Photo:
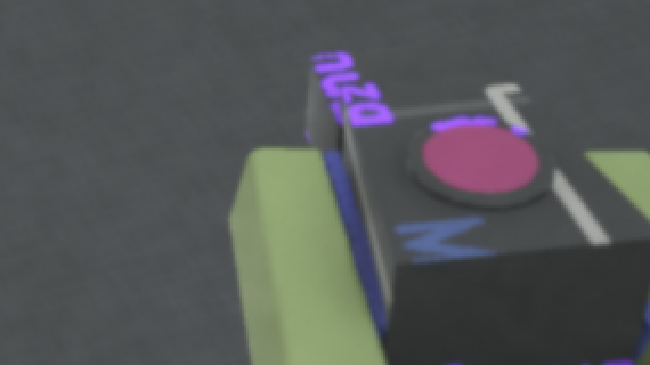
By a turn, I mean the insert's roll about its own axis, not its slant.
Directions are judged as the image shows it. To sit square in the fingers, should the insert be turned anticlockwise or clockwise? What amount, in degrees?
clockwise, 9 degrees
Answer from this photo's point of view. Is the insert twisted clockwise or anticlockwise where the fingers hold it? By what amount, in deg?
anticlockwise, 9 degrees
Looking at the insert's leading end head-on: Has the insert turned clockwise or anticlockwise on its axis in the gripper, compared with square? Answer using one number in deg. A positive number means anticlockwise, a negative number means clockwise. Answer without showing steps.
-9
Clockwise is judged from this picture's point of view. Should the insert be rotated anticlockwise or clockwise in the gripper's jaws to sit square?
clockwise
